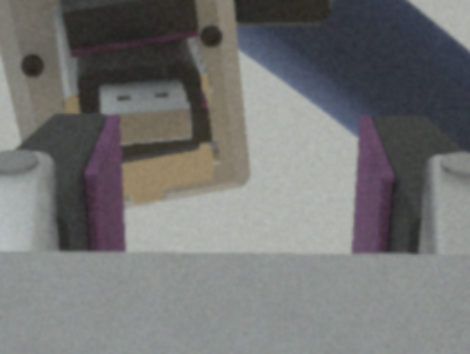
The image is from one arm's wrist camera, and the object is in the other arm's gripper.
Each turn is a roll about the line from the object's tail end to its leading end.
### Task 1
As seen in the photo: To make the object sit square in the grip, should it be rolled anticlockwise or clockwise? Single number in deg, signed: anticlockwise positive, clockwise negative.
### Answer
4.6
